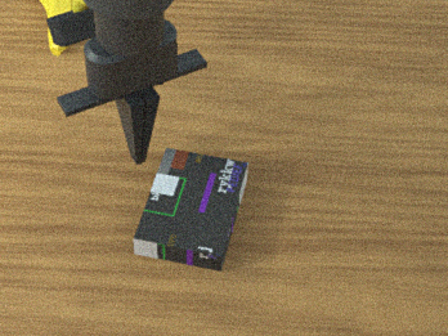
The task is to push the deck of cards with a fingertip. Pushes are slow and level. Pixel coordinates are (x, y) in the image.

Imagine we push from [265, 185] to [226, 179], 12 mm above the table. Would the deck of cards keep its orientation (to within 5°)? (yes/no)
no

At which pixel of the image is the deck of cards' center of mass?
[192, 207]
